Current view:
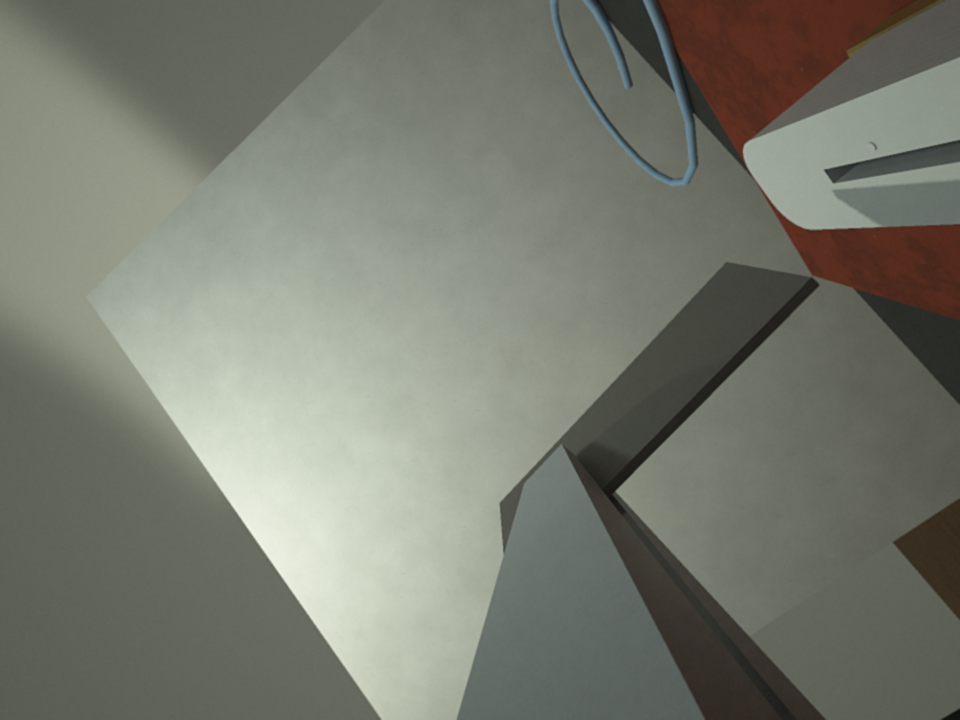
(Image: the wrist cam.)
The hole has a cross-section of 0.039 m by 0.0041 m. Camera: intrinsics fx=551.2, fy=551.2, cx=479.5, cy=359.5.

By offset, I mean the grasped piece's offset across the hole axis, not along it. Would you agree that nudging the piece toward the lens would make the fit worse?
No

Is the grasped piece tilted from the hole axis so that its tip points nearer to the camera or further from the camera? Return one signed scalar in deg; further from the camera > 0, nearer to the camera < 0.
-4

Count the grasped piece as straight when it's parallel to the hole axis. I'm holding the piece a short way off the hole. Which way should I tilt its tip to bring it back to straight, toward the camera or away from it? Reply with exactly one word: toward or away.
away

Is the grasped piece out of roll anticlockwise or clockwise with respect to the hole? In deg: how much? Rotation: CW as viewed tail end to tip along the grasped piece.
Clockwise, 3°

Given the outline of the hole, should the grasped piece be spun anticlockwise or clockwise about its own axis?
Anticlockwise

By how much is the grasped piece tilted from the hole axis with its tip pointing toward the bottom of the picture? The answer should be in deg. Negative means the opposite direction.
-9
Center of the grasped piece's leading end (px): (766, 271)
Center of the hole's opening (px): (885, 165)
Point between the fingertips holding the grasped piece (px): (561, 476)
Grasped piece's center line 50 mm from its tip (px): (612, 431)
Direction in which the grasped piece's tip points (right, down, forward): [0.64, -0.74, -0.19]
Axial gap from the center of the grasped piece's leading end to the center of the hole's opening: 27 mm
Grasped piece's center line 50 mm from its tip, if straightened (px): (589, 408)
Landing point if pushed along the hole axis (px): (872, 189)
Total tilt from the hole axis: 10°
